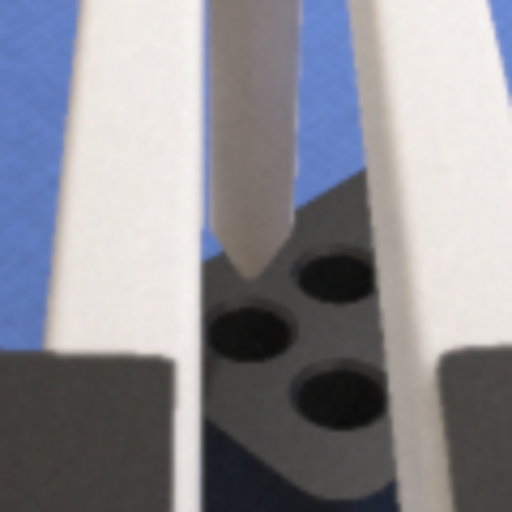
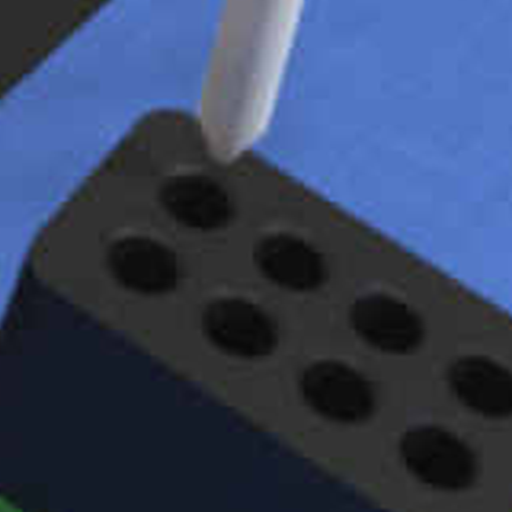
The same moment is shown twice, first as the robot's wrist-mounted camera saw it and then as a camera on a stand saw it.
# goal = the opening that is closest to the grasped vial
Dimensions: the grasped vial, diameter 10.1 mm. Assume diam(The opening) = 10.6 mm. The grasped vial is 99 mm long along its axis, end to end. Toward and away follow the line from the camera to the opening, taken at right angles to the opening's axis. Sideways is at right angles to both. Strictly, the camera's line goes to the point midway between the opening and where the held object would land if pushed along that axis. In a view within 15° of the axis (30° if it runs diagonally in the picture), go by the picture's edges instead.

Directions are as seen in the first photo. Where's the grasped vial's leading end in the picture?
[250, 272]

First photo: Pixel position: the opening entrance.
[249, 329]

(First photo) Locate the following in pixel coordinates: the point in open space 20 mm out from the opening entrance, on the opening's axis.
[250, 209]

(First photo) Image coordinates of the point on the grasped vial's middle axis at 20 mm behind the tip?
[252, 156]

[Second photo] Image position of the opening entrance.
[197, 197]

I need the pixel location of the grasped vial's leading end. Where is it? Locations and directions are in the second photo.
[221, 157]

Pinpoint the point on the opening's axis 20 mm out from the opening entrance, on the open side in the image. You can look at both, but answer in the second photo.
[236, 106]

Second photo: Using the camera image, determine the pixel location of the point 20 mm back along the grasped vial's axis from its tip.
[246, 65]

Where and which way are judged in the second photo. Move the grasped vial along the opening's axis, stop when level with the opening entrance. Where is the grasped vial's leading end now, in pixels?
[204, 197]

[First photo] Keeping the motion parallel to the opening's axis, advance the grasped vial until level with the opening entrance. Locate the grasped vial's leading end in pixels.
[249, 323]

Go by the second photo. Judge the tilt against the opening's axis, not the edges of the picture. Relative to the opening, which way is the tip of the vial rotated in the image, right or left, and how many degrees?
Right, 5.3 degrees

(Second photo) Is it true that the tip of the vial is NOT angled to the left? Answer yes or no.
yes

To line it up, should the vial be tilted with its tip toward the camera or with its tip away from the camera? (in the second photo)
Tilt it 3.9° with its tip toward the camera.
